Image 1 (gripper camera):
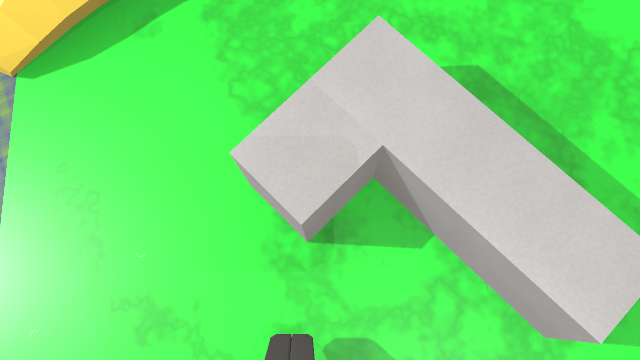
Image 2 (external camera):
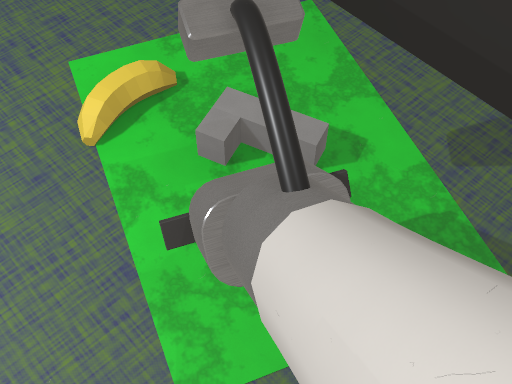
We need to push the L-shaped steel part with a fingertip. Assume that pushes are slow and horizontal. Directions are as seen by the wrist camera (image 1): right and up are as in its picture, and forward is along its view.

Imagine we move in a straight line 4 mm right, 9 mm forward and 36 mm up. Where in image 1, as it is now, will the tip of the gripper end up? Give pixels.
[308, 190]

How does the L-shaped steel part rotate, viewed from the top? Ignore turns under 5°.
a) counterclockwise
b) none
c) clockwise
c
